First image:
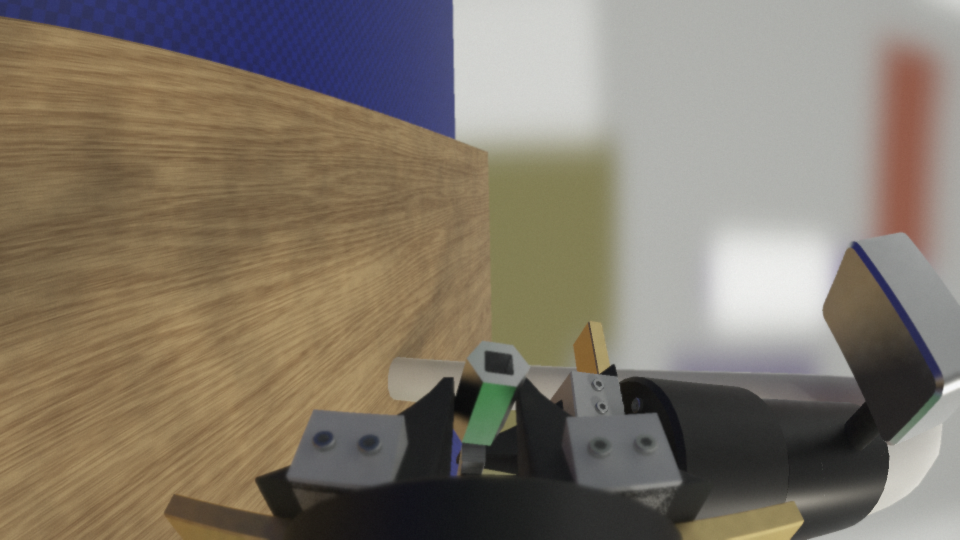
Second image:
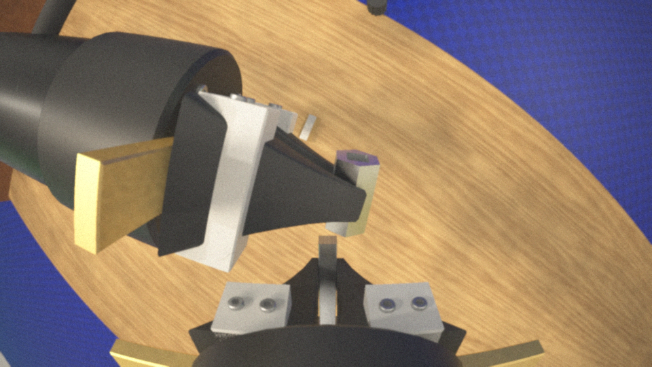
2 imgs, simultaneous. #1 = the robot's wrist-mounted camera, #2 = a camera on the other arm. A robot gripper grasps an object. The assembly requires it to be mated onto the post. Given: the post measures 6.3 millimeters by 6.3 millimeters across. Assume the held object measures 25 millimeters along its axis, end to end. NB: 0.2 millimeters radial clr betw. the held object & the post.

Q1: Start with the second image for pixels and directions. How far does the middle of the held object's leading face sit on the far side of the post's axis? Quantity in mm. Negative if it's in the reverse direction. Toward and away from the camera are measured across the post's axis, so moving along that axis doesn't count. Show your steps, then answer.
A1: The second image: leading end at (344, 225), post at (327, 239)
The first image: leading end at (475, 424), post at (473, 451)
Let g be the gap along the axis, d the offset away from the second image's camera, and s the offset to the right in the second image
s ≈ 5.6 mm
In the second image it looks 4.7 mm out along the axis: 0.88 g + 0.47 d - 0.01 s = 4.7
In the first image it looks -1.0 mm across the axis (right is positive): -0.99 d - 0.15 s = -1.0
Solving: g = 5.3 mm, d = 0.2 mm
Answer: 0.2

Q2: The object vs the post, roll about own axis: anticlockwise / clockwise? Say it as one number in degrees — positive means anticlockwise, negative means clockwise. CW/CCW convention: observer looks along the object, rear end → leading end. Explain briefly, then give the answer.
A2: Across its leading end, its midline runs from (325, 223) to (363, 227)
Matched to the post, that would run from (325, 223) to (363, 227)
So it's rolled about 0°
Answer: 0

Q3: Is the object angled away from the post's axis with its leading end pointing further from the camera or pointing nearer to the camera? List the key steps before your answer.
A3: If it were straight, the object would be seen about 65° from end-on
It's seen about 58° from end-on
Its rear end leans 65 - 58 = 7° nearer to the camera, so its leading end points further from the camera
Answer: Further

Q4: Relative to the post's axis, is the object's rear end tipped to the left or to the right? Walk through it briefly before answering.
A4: Leading end at (344, 225)
20 mm back along its center line: (355, 171)
If it were straight, that would be at (345, 167)
The difference has a component of 9.4 px to the right
At about 3.21 px/mm, that's 9.4 / 3.21 = 2.9 mm
Its rear end leans asin(2.9 / 20) = 8° that way, so its leading end points to the left
Answer: Right
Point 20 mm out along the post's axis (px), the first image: (481, 416)
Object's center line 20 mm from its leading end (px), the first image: (494, 375)
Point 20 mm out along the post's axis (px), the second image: (327, 184)
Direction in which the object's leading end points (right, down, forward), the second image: [-0.14, 0.90, 0.42]
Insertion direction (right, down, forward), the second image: [0.00, 0.95, 0.30]
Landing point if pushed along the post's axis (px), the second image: (343, 239)
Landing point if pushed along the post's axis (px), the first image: (474, 433)
